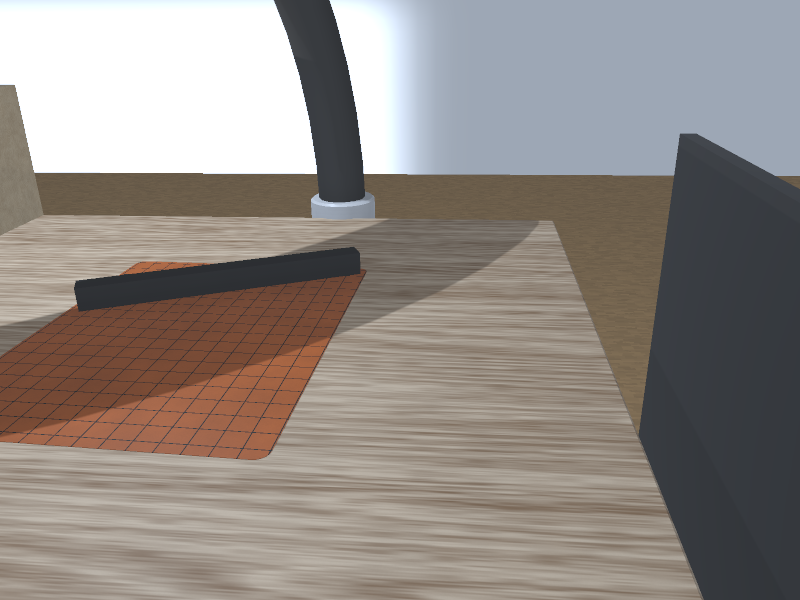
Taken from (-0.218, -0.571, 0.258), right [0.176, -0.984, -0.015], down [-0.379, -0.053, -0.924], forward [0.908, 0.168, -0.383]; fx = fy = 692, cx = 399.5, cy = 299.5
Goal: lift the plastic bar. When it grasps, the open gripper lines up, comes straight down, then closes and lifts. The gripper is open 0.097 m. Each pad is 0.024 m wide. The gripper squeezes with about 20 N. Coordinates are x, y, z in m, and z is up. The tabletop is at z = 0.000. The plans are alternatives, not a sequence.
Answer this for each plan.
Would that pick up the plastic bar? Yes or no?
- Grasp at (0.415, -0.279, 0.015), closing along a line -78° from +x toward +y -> No
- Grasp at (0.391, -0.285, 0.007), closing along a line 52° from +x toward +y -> Yes
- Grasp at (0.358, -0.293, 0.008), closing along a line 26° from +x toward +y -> No
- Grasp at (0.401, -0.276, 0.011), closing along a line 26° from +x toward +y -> Yes
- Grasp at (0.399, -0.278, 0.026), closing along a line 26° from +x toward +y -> No
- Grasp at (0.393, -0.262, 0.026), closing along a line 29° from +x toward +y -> No
